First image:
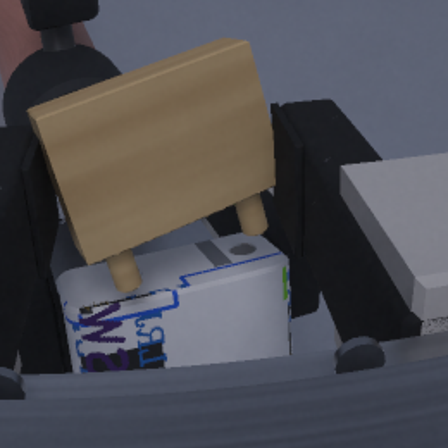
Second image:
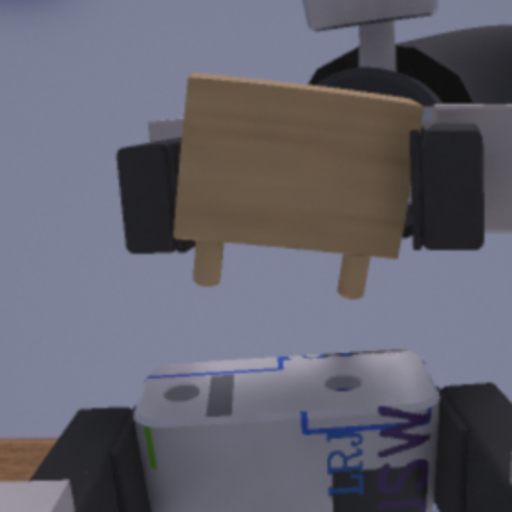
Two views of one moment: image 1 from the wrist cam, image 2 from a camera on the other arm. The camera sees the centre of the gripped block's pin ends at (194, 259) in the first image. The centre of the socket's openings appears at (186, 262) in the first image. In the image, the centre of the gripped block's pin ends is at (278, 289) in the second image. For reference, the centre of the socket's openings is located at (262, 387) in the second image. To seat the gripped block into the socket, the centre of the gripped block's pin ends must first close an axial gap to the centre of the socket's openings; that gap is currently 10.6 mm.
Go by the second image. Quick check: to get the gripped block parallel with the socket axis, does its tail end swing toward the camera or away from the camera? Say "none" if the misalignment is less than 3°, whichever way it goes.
none

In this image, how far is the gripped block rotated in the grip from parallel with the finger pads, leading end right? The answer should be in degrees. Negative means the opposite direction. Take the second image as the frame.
-12

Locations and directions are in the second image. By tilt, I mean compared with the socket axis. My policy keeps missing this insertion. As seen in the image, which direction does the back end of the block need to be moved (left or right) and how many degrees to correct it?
Left, 11 degrees

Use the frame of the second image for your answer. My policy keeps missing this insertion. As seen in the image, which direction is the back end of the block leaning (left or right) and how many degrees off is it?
Right, 11 degrees

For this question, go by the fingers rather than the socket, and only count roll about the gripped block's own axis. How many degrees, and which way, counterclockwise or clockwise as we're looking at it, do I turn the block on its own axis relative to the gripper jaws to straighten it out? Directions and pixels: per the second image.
18 degrees clockwise

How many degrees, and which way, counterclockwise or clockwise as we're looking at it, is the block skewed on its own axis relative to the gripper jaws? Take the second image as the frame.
18 degrees counterclockwise

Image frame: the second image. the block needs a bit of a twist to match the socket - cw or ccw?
cw

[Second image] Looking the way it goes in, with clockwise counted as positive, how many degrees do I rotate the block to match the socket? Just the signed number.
+3

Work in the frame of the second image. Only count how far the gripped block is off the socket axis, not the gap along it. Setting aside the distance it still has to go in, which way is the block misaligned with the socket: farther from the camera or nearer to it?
Farther

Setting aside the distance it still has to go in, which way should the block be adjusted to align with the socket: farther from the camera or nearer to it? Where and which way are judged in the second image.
Nearer
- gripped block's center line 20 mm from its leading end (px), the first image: (167, 171)
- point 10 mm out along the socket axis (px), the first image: (182, 223)
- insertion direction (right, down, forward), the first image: [0.12, 0.98, 0.17]
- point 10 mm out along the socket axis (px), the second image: (257, 335)
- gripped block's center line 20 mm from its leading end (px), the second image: (291, 190)
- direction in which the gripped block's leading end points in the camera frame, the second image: [-0.12, 0.90, 0.42]
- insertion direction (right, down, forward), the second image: [0.07, 0.91, 0.42]
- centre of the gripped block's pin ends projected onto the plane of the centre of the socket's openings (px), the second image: (282, 338)
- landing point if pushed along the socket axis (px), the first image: (198, 304)
